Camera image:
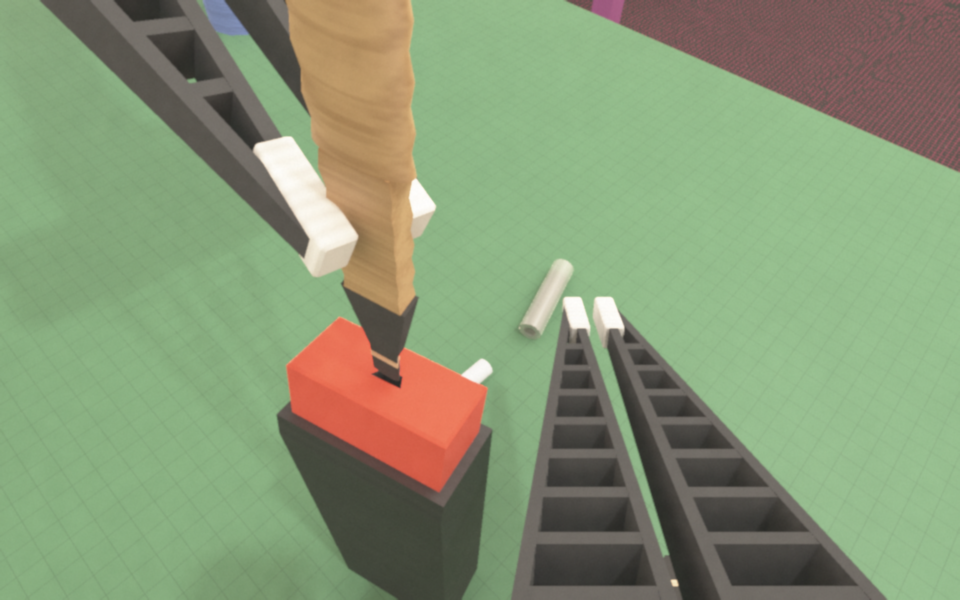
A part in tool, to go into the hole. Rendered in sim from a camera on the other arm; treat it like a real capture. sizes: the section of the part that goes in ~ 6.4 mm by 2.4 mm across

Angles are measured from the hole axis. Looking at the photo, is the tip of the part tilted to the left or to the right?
To the right.
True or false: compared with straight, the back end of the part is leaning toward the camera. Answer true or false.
true
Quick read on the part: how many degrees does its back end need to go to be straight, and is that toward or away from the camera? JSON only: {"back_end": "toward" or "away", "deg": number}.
{"back_end": "away", "deg": 17.0}
